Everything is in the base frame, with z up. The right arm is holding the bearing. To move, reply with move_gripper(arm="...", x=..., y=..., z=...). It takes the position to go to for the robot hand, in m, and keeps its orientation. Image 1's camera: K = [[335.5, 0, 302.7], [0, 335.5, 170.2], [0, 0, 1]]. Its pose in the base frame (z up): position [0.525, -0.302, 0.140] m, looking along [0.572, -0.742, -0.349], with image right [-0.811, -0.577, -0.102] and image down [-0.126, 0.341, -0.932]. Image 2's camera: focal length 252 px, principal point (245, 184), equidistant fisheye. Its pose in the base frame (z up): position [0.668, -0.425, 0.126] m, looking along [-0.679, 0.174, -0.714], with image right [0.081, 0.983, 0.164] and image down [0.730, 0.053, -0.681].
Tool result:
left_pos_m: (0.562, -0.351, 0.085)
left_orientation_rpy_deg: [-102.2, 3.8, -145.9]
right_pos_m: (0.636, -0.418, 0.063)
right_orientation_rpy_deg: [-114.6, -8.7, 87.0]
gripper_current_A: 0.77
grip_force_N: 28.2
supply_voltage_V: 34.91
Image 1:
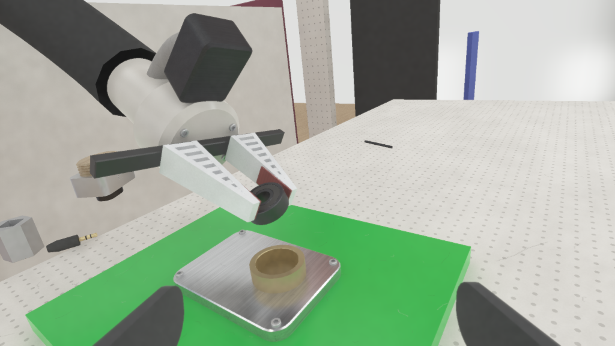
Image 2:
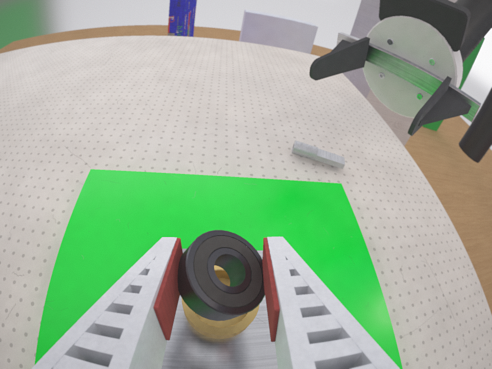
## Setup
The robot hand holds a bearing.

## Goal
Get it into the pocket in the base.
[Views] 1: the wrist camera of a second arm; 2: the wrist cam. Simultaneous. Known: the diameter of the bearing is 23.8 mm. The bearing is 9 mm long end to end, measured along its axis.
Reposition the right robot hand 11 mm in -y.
move_gripper(arm="right", x=0.636, y=-0.429, z=0.063)

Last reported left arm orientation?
[-102.2, 3.8, -145.9]

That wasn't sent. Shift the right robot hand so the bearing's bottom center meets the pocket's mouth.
move_gripper(arm="right", x=0.632, y=-0.414, z=0.033)
